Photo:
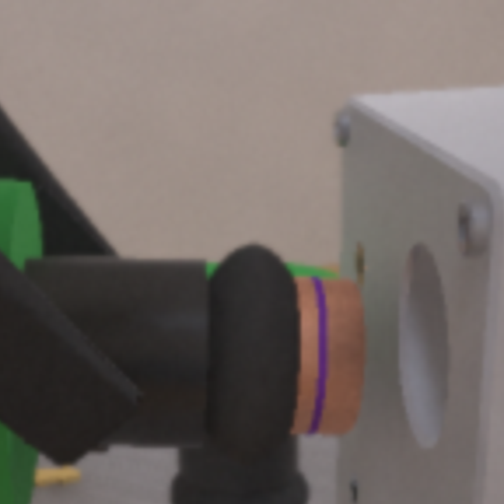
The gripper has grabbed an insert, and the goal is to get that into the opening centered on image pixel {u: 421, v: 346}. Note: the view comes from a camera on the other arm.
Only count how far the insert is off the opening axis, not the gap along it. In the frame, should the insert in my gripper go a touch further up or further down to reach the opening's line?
up

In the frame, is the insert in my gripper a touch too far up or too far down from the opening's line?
down

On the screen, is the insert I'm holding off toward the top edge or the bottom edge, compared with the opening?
bottom

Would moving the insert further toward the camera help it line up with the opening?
Yes

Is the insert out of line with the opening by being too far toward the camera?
No

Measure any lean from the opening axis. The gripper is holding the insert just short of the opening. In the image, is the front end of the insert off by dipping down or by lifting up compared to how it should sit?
down

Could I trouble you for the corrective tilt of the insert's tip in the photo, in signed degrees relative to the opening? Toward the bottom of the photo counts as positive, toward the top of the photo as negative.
-4°
